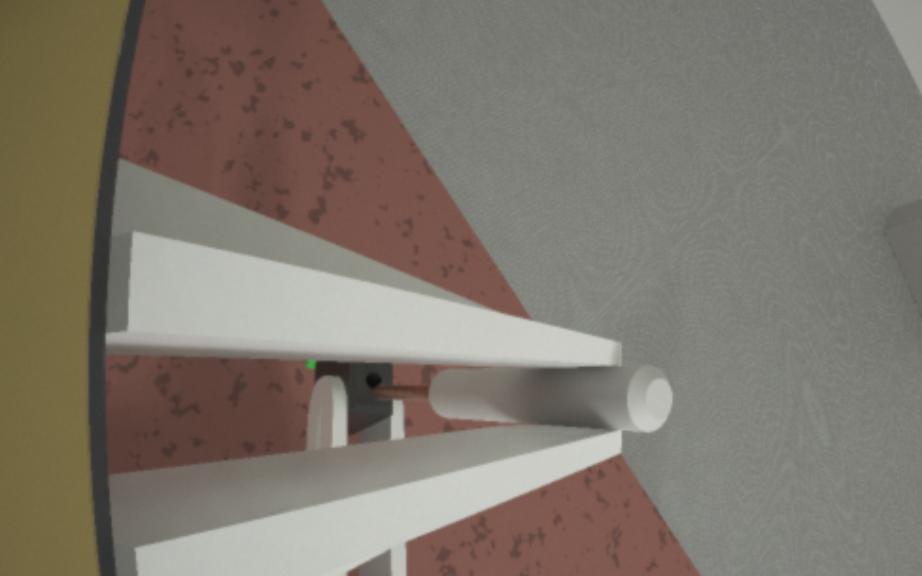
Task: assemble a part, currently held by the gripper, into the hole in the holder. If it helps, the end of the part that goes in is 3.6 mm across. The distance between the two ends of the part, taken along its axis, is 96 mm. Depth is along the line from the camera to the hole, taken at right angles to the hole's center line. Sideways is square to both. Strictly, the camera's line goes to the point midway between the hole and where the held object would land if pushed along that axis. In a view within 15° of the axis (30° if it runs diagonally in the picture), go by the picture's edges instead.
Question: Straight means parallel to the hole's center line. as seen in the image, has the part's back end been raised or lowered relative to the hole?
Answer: it's been lowered.
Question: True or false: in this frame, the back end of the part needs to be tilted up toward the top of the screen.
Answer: True
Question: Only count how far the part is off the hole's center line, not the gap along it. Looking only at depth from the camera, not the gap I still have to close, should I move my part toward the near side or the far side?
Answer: Toward the far side.
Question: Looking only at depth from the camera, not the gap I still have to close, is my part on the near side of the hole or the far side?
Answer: It's on the near side.
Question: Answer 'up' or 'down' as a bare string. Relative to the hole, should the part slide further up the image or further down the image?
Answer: up
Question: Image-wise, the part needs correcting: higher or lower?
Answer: Higher
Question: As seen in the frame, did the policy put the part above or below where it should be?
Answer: Below
